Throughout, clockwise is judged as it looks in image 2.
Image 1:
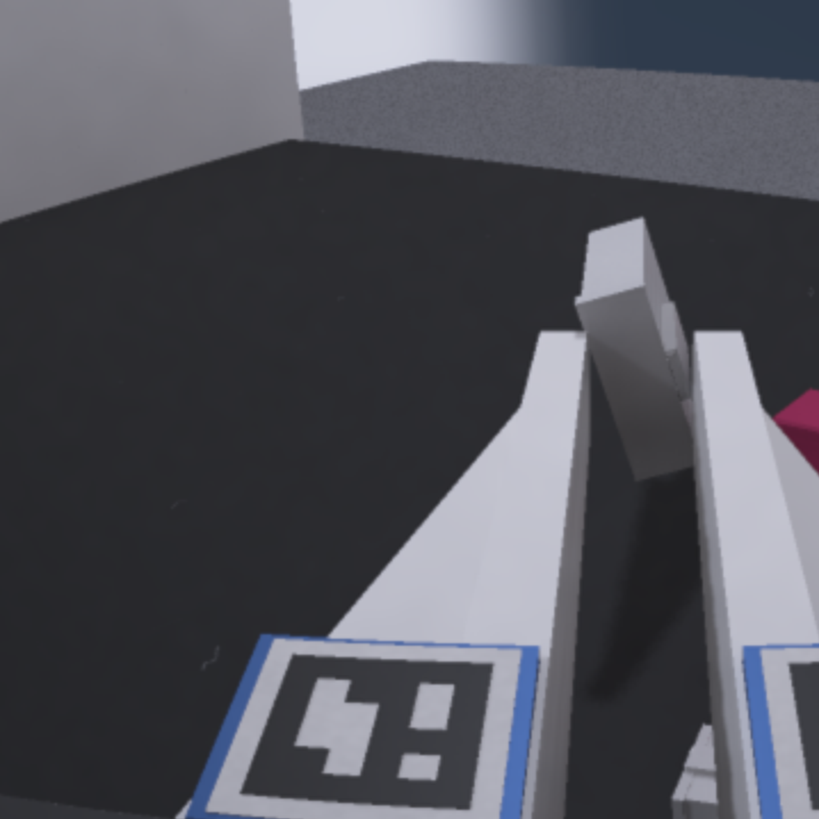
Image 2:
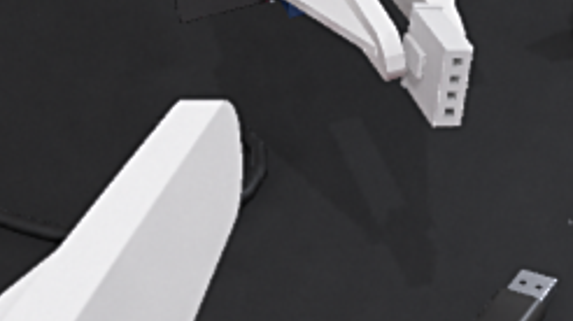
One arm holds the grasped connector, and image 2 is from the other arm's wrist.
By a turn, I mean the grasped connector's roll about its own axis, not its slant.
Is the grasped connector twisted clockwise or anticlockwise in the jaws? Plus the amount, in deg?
clockwise, 17°

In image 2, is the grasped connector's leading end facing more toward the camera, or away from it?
toward
